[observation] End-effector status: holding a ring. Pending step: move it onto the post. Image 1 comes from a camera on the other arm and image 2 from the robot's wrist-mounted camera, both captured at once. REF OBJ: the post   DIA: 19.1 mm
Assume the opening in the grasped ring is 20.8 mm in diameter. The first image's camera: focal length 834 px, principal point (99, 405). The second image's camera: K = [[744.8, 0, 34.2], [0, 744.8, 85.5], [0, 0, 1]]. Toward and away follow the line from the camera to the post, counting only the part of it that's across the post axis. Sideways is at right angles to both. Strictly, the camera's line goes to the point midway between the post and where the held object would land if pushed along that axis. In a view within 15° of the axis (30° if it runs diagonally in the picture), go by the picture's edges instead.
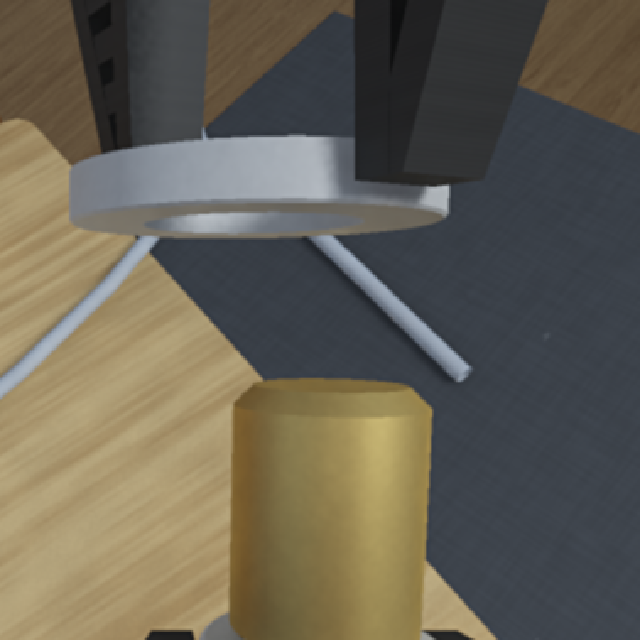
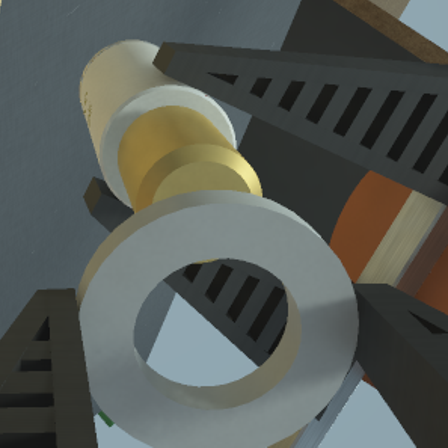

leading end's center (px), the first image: (251, 224)
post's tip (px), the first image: (330, 385)
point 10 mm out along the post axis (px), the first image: (333, 283)
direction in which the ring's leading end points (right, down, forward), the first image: [0.00, 0.99, 0.12]
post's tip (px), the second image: (202, 209)
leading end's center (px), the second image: (208, 315)
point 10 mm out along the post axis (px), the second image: (219, 238)
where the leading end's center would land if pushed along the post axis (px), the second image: (183, 261)
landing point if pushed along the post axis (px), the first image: (247, 386)
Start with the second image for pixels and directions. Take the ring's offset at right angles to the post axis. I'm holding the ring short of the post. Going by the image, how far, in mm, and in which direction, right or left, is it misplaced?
6.0 mm, left
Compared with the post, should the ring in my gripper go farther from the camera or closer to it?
It should go closer to the camera.
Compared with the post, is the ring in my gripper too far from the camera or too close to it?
It's too far from the camera.
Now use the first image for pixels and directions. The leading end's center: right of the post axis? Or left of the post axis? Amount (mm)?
left, 7.9 mm
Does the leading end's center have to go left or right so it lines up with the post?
right
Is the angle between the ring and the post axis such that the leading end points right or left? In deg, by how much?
0 degrees
